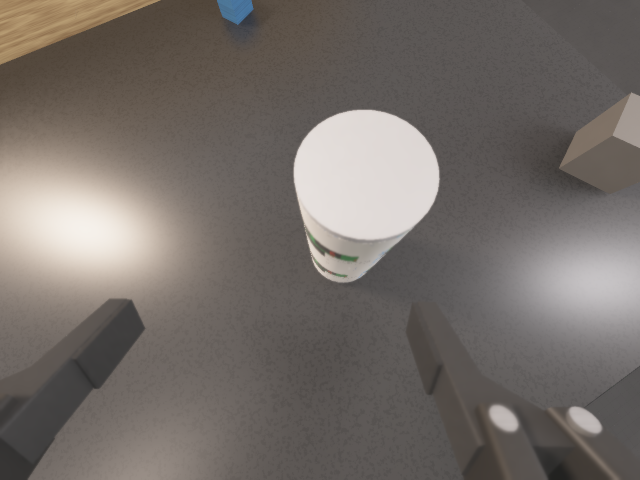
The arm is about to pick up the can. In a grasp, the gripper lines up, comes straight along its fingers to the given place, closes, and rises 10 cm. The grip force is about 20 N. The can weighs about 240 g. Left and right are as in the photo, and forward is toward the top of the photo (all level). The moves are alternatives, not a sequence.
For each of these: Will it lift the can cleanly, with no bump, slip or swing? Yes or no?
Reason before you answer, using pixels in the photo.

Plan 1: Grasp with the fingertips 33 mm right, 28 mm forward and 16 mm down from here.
Open fingertips: [256, 244] and [470, 245]
Their height above the table: 115 mm
Way in: clear.
The fingers overlap it by 10 mm from their tips.
They meet a corner or a slope.
That's too steep for friction to hold.
Answer: No

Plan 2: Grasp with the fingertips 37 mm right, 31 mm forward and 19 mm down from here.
Open fingertips: [268, 239] and [475, 240]
Their height above the table: 112 mm
Way in: clear.
The fingers overlap it by 14 mm from their tips.
They meet a corner or a slope.
That's too steep for friction to hold.
Answer: No

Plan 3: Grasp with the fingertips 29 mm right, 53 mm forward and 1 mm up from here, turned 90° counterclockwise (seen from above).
Open fingertips: [358, 287] and [352, 74]
Their height above the table: 133 mm
Way in: clear.
The fingers overlap it by 8 mm from their tips.
Width at the pads: 52 mm
Once gripped, the pads press on it head-on.
Weight: about 240 g
Center of mass: [349, 227]
The pads can hold that.
Answer: Yes
